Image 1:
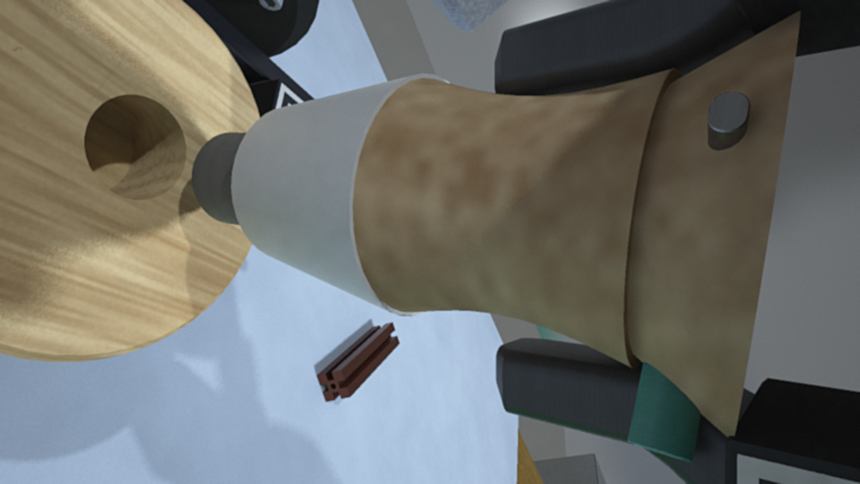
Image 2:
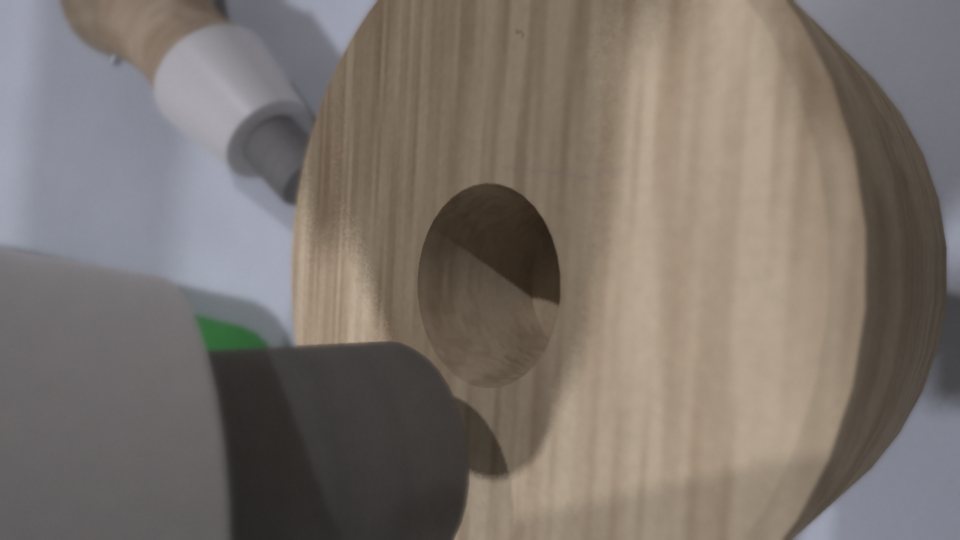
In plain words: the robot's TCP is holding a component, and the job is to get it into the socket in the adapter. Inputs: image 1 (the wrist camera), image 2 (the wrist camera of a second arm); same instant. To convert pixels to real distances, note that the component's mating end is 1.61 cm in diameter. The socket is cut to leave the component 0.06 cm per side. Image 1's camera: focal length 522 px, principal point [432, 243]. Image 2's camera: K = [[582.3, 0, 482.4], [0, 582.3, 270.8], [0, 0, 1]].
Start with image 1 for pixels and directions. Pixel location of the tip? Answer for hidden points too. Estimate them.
[230, 178]
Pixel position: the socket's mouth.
[139, 148]
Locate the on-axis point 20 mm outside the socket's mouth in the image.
[220, 150]
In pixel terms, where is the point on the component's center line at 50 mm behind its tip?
[481, 204]
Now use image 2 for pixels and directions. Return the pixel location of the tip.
[401, 450]
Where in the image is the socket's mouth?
[480, 285]
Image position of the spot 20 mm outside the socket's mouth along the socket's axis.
[242, 287]
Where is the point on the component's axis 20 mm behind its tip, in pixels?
[70, 517]
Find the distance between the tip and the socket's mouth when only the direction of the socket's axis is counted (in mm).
8.5 mm
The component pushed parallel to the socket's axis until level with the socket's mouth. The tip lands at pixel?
[484, 429]
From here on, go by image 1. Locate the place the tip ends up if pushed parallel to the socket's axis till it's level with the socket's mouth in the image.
[199, 176]
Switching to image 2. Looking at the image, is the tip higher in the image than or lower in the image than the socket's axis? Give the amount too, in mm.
Lower, 12.0 mm
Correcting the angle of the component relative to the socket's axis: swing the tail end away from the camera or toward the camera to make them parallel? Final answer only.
Toward
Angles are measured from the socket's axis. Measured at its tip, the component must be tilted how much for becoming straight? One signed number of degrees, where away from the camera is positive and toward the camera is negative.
+2°
